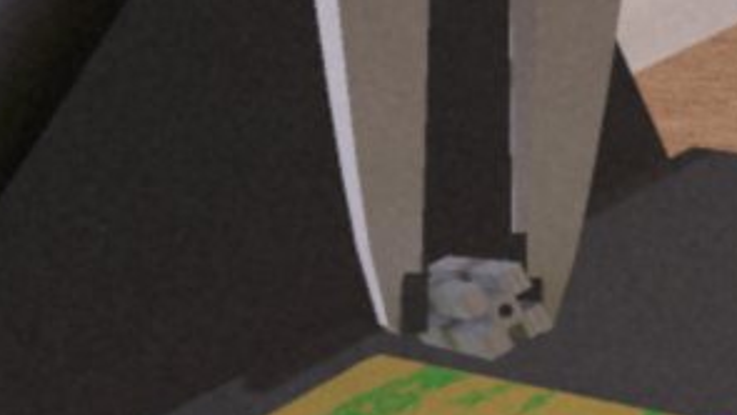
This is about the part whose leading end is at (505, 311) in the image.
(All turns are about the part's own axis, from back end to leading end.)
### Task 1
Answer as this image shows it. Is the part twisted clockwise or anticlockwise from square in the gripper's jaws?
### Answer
anticlockwise
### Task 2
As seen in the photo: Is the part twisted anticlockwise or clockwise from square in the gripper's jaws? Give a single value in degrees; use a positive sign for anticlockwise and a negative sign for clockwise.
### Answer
30
